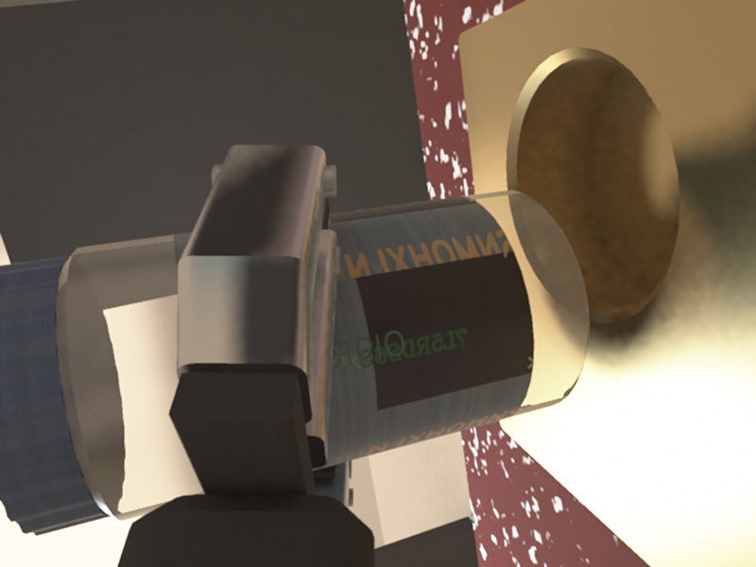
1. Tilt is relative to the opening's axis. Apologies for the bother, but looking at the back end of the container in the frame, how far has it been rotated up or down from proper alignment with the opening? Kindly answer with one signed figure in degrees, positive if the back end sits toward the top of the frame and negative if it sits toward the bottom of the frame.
+3°
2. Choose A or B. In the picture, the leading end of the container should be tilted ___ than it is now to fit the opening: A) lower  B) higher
B
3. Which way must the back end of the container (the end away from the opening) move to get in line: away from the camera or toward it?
Away from the camera
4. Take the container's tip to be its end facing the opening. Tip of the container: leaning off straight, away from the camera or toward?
Away
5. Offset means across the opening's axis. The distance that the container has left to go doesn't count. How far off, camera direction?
16.7 mm too far from the camera.
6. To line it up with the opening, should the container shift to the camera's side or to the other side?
the camera's side
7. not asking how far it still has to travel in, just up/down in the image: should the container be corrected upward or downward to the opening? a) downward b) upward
b
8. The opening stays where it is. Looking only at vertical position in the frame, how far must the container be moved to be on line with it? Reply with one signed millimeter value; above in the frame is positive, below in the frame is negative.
+21.2 mm
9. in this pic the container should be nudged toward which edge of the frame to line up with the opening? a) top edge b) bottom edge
a
